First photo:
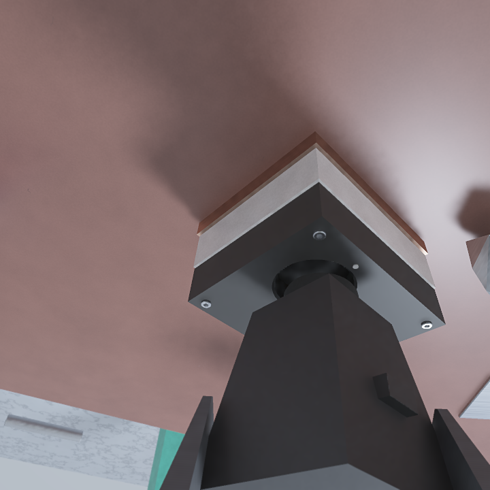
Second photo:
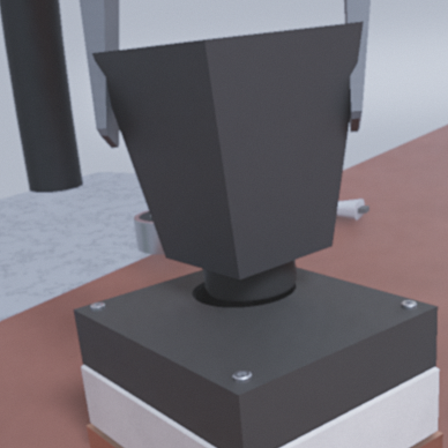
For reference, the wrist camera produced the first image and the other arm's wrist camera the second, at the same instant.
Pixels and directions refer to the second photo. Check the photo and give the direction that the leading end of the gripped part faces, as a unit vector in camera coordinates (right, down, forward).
[0.11, 0.93, 0.36]
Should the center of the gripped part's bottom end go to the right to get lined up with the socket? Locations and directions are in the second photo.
no
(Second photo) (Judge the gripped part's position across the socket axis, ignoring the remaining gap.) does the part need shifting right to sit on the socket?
no
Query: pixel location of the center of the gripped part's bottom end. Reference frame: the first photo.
(320, 295)
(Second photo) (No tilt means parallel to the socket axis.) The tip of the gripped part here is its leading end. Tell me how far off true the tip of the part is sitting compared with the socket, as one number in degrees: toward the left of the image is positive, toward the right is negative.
-1.9°
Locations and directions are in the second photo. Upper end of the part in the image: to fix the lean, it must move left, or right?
right
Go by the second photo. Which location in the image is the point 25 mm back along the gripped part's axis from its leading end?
(242, 205)
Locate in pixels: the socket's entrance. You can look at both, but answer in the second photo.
(244, 288)
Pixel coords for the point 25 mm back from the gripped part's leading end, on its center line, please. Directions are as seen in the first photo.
(322, 353)
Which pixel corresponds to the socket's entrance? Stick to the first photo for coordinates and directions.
(313, 287)
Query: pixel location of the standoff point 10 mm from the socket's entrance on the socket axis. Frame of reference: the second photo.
(241, 257)
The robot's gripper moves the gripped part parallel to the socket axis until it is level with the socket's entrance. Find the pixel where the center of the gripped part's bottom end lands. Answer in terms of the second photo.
(251, 291)
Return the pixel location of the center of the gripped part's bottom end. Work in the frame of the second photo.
(251, 285)
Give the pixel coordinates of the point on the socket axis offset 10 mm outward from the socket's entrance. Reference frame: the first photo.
(315, 309)
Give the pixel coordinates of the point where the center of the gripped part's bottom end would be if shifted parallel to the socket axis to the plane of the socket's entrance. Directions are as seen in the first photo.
(320, 291)
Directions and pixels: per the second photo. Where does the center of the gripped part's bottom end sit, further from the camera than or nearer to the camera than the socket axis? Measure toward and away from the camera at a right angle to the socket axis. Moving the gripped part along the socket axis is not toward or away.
nearer
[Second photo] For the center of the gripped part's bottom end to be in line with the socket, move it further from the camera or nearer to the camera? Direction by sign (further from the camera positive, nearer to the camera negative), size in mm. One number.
+2.5
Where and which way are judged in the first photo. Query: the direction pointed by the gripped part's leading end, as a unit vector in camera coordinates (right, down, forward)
[0.11, -0.71, 0.69]
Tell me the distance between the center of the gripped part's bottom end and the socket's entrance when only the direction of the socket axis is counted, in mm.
1.7
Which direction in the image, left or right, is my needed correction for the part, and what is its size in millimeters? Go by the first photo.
Left, 2.3 mm
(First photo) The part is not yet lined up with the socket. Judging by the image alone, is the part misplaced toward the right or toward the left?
Toward the right
